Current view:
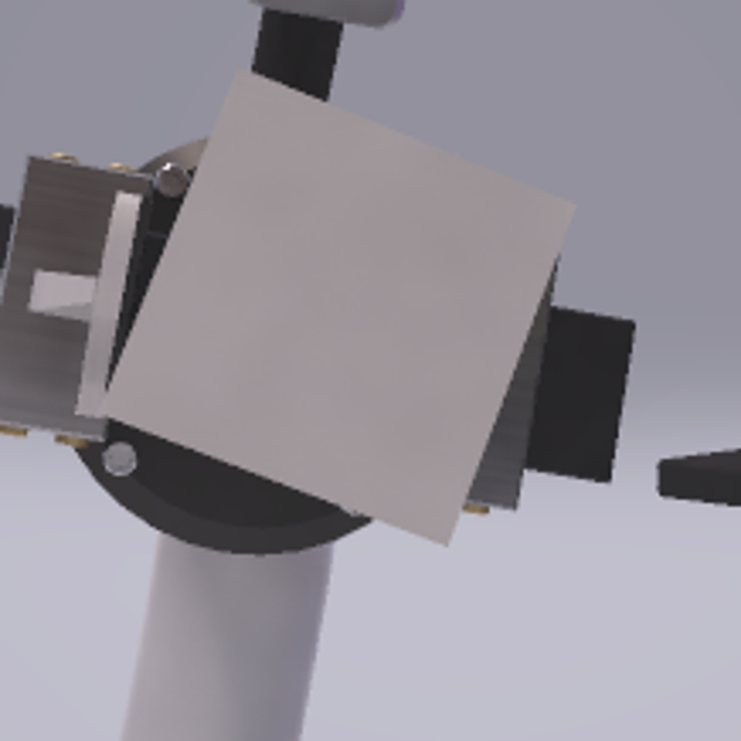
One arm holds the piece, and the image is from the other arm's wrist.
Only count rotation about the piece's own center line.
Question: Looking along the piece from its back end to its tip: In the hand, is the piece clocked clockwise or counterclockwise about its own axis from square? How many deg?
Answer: Counterclockwise, 11 degrees
